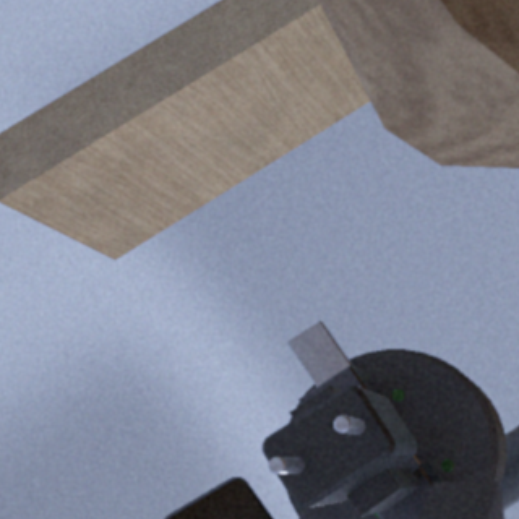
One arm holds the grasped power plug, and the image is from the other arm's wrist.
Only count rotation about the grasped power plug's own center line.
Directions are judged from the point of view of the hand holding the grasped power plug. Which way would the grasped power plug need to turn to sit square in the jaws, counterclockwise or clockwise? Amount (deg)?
Clockwise, 2°
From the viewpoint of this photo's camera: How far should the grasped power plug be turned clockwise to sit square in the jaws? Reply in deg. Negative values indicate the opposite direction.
-2
